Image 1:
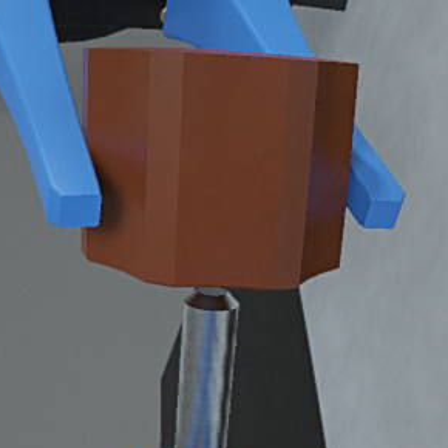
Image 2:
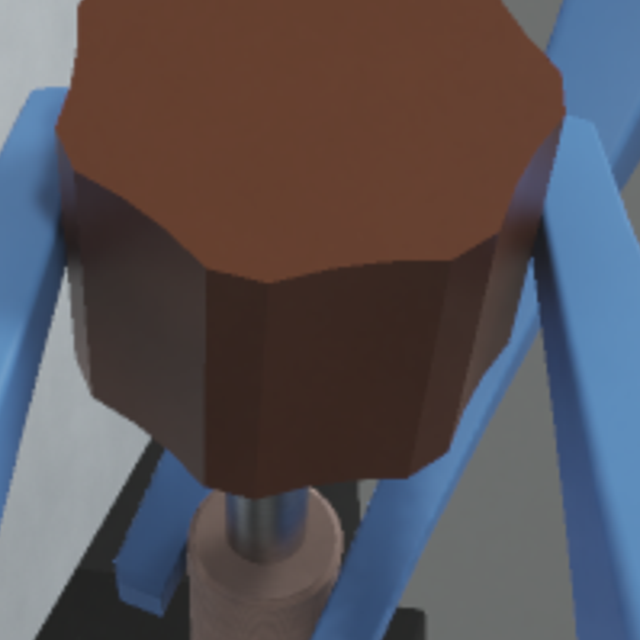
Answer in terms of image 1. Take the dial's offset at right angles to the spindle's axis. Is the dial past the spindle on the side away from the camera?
No

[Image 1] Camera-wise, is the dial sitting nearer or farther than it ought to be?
nearer

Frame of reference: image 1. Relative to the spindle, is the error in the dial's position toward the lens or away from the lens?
Toward the lens
